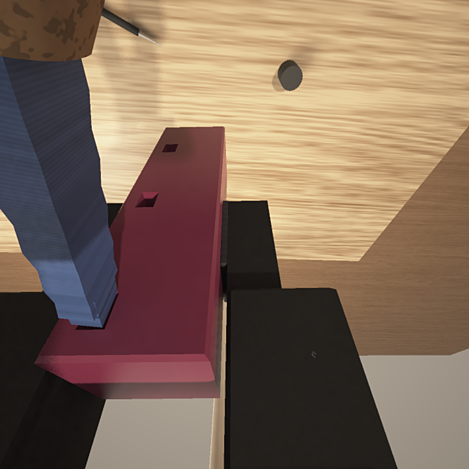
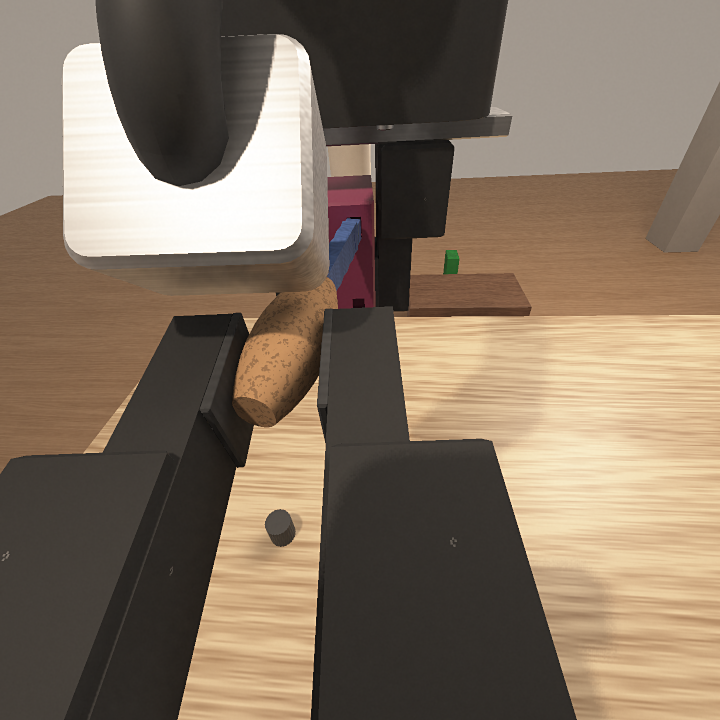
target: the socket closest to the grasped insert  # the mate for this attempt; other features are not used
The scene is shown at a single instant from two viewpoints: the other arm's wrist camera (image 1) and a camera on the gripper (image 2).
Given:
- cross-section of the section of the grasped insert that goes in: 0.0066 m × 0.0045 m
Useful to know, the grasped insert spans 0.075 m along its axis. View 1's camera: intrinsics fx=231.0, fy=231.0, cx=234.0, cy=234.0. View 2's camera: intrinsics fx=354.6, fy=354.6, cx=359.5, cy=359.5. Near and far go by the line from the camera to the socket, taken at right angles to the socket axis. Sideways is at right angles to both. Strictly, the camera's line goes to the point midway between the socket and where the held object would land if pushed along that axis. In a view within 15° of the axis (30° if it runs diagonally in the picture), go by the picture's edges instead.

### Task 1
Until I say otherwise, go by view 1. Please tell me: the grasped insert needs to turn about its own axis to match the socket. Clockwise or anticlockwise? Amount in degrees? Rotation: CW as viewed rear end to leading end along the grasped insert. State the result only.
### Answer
0°

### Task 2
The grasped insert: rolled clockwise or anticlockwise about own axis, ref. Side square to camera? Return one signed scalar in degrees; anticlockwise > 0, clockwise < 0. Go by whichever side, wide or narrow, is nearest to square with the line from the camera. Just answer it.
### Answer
-35

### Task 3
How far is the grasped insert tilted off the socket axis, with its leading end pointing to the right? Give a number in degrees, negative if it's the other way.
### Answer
-10
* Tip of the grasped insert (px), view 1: (96, 307)
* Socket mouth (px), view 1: (98, 309)
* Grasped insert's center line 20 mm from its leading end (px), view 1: (67, 216)
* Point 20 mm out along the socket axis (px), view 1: (19, 220)
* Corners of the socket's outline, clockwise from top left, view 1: (93, 292), (119, 291), (104, 329), (74, 330)
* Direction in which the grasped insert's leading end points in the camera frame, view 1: [-0.24, 0.71, 0.66]
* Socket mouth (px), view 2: (354, 227)
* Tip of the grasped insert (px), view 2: (354, 228)
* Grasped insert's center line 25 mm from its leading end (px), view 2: (332, 269)
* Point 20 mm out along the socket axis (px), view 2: (354, 257)
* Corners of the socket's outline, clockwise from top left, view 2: (346, 217), (361, 216), (361, 236), (347, 237)
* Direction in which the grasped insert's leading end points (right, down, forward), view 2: [0.24, -0.71, 0.67]
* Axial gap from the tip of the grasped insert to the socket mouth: 0.8 mm
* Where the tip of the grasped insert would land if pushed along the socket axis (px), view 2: (354, 227)
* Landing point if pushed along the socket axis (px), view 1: (98, 309)

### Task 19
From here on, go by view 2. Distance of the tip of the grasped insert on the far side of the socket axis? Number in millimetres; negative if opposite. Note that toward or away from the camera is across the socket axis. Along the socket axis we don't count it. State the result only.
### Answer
0.0
